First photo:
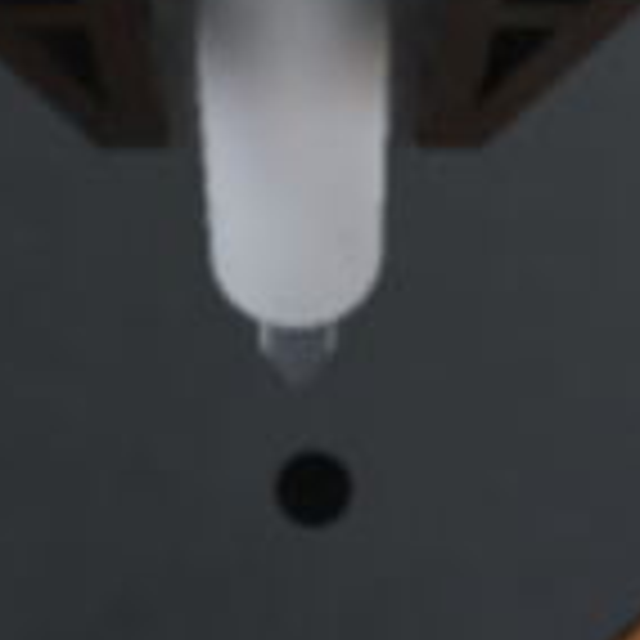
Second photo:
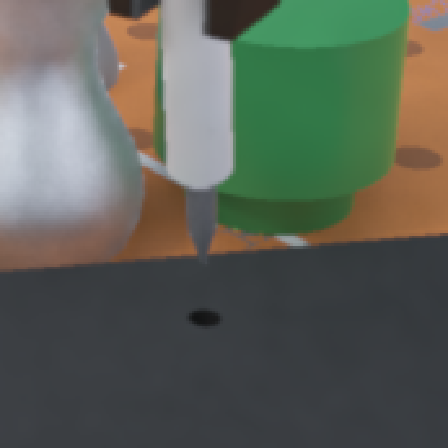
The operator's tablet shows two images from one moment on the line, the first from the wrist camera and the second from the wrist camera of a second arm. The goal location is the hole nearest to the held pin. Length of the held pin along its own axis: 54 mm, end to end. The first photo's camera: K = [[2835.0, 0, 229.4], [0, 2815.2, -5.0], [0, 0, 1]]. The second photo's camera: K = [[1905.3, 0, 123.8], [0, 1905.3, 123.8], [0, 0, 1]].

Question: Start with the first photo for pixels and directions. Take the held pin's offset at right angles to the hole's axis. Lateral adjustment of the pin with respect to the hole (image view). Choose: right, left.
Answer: Right

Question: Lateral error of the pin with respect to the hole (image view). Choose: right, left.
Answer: Left

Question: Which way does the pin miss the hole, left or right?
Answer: left

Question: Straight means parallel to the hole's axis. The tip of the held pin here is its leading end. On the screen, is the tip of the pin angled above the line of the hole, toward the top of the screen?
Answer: No

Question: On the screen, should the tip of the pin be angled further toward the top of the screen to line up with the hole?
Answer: Yes

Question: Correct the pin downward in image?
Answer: Yes

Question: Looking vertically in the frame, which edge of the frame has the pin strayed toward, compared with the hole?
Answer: The top edge

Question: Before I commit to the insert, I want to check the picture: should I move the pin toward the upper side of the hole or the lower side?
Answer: Move it toward the lower side in the picture.
